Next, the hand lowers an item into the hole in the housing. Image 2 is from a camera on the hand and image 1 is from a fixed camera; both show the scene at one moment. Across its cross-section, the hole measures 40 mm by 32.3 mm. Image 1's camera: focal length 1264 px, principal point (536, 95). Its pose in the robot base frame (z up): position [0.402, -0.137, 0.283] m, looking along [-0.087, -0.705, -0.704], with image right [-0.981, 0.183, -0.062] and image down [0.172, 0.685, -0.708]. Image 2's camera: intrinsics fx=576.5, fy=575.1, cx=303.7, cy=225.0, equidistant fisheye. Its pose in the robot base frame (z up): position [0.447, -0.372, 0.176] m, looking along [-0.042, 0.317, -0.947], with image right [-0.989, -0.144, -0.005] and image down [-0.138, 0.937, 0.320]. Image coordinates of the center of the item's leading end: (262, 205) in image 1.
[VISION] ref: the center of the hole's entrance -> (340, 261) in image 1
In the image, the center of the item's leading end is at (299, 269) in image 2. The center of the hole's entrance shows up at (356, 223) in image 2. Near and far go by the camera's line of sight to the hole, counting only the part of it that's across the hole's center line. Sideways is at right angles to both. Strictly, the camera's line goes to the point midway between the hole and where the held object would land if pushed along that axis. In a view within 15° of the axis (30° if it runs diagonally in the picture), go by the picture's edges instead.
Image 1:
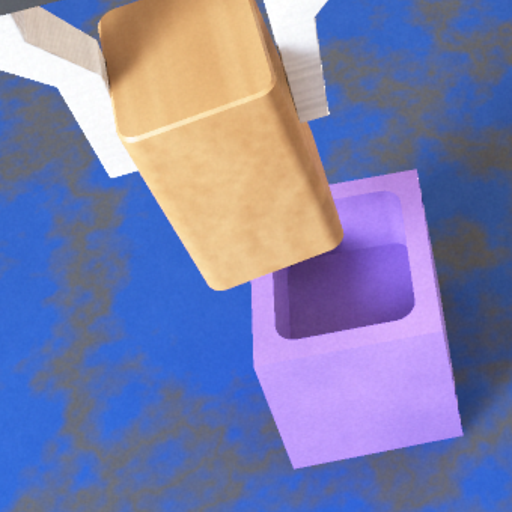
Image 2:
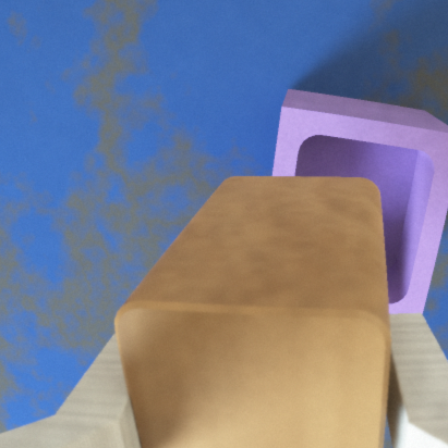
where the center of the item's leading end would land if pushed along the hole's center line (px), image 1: (286, 279)
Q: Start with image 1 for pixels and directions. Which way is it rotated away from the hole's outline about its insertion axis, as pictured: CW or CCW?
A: CCW
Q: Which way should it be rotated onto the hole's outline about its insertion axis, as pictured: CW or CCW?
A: CW
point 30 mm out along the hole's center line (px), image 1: (317, 178)
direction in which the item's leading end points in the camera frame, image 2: [0.10, -0.35, 0.93]
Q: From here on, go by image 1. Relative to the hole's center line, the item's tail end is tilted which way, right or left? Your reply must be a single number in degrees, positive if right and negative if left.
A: -6
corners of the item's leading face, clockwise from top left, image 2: (220, 178), (377, 180), (371, 351), (233, 345)
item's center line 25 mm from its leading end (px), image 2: (282, 336)
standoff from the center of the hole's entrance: 26.9 mm
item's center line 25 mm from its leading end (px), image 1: (226, 134)
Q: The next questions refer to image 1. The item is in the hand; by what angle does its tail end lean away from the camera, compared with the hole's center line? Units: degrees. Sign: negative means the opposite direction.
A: -2
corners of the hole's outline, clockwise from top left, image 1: (269, 210), (398, 187), (417, 316), (275, 343)
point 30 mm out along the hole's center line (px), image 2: (368, 273)
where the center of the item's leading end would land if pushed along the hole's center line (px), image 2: (301, 225)
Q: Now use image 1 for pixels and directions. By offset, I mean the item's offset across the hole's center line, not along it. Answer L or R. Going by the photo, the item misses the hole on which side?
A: L
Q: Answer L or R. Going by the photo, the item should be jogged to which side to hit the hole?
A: R
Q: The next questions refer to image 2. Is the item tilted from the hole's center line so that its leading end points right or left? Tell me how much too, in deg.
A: 6 degrees right
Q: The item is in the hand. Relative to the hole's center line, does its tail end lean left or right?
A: left
